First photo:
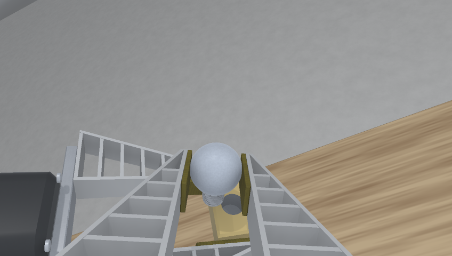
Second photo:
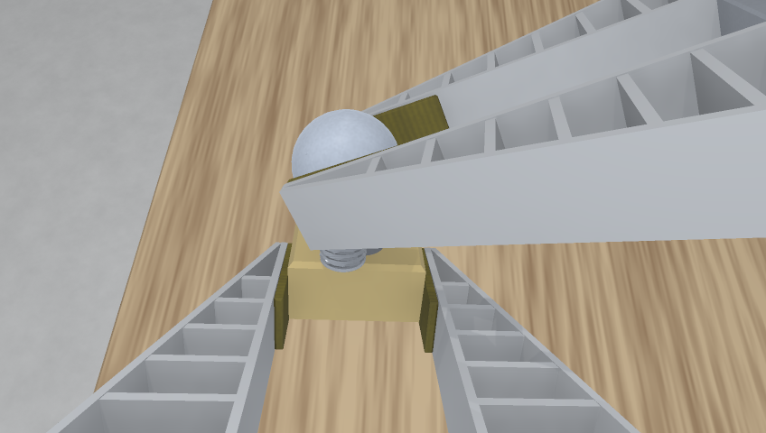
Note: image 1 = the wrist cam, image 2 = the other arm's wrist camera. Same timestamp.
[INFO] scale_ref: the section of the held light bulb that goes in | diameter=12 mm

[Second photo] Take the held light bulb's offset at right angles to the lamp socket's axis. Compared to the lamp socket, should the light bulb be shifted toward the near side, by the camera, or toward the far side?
Toward the far side, 10.2 mm.
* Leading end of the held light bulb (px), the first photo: (213, 197)
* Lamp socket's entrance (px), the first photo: (232, 204)
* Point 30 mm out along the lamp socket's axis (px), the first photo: (239, 172)
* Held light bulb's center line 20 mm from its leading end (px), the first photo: (215, 176)
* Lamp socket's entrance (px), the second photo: (361, 242)
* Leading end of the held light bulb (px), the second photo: (342, 259)
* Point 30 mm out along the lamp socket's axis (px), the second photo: (367, 141)
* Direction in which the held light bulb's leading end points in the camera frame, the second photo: [-0.08, 0.85, 0.52]
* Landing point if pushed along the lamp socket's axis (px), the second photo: (342, 263)
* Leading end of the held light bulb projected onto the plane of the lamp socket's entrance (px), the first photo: (212, 198)

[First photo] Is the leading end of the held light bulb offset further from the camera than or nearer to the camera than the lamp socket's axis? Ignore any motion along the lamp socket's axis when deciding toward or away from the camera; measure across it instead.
Further

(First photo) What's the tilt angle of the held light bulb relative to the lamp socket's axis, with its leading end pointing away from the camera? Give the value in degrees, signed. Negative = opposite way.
0

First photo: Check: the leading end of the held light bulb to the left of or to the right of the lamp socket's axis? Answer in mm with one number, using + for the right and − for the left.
-11.1

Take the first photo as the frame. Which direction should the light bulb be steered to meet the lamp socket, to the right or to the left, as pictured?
It should be steered to the right.
